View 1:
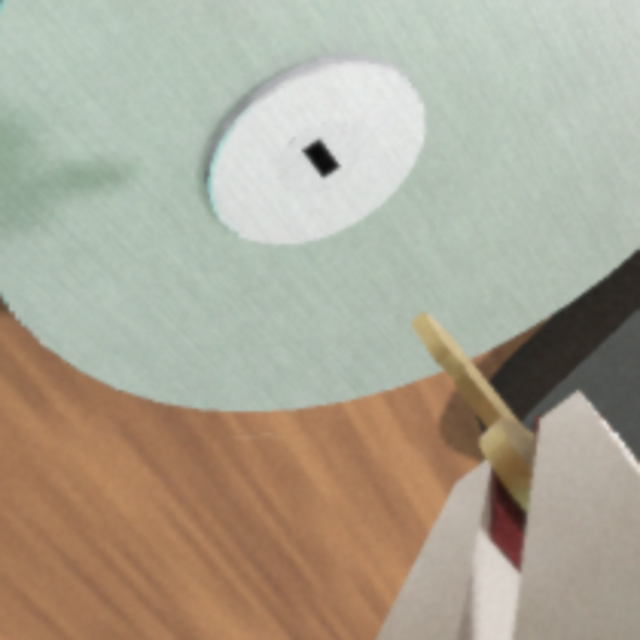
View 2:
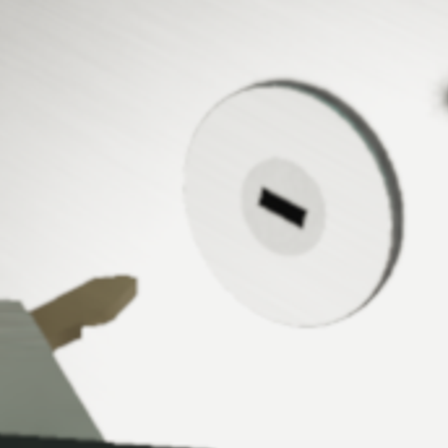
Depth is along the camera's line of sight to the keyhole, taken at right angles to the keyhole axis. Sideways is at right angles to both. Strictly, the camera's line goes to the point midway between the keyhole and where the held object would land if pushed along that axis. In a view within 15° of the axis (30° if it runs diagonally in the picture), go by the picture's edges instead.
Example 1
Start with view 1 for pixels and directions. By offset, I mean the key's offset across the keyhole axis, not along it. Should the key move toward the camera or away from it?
away
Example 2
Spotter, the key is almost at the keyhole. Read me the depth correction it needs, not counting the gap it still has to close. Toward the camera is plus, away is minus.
-1.7 mm
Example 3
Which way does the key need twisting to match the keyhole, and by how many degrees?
Clockwise, 11°
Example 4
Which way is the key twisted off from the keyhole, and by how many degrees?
Counterclockwise, 11°
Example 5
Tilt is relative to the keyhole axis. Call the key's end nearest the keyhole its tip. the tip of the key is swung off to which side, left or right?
left
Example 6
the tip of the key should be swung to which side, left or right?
right
